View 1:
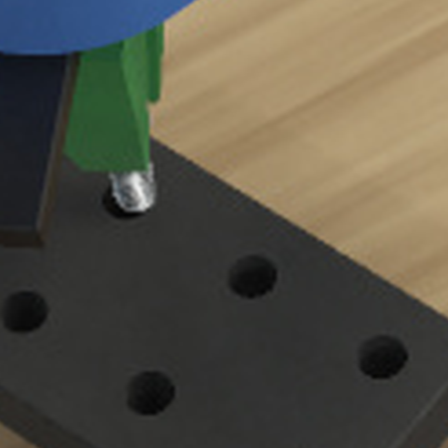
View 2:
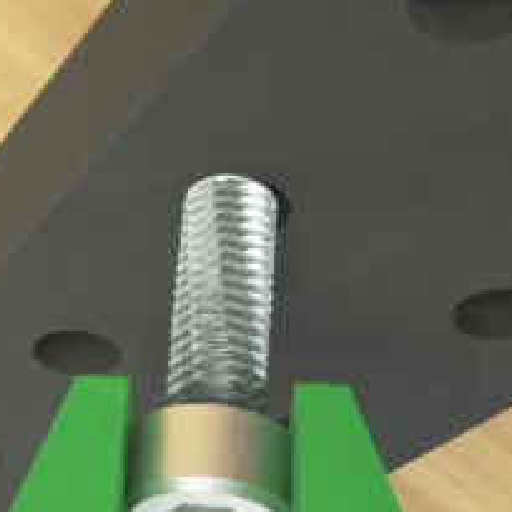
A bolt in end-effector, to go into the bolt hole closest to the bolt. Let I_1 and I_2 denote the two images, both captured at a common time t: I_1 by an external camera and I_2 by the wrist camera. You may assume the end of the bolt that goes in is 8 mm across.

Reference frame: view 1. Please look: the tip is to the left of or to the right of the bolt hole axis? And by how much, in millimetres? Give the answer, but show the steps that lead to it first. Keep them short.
Tip at [137, 195], bolt hole at [126, 198]
Gap along the axis ≈ 0.3 mm
Pushed straight in, it lands at [137, 196]
Its miss has a component of 10.7 px to the right
Scale that way ≈ 5.27 px/mm
Offset = 10.7 / 5.27 = 2.0 mm
Final answer: Right, 2.0 mm
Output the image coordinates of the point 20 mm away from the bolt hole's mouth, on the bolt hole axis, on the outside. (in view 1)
[110, 138]
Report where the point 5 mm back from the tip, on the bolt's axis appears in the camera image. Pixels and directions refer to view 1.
[133, 180]
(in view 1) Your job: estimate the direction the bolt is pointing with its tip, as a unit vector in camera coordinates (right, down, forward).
[0.05, 0.49, 0.87]
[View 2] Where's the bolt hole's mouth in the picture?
[236, 210]
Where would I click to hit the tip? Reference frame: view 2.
[230, 199]
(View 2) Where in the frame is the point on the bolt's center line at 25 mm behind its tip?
[209, 469]
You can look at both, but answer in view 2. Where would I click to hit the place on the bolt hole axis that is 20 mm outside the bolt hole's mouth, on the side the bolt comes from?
[232, 417]
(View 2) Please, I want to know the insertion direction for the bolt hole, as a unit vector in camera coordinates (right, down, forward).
[0.03, -0.82, 0.57]
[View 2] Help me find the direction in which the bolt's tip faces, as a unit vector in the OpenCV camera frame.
[0.07, -0.82, 0.57]
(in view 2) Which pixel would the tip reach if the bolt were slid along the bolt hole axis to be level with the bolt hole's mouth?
[230, 197]
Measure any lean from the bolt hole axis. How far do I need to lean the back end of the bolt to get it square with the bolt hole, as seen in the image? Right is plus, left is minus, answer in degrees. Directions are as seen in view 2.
3°
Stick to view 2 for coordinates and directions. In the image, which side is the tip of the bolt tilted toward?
Right
